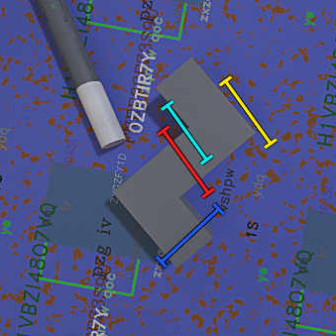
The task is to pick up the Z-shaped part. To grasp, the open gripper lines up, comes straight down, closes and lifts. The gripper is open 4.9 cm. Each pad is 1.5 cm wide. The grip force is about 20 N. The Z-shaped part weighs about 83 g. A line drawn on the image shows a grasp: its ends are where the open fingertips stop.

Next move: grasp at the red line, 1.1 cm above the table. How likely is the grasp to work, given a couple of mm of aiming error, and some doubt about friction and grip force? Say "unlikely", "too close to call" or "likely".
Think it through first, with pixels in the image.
Open fingertips: [163, 130] and [208, 192]
Way in: clear.
The fingers overlap it by 1.1 cm from their tips.
Width at the pads: 2.9 cm
Once gripped, the pads press on it about 5° from head-on.
Weight: about 83 g
Center of mass: [185, 162], 0.1 cm horizontally from the middle of where it's gripped
The pads can hold that.
Answer: likely
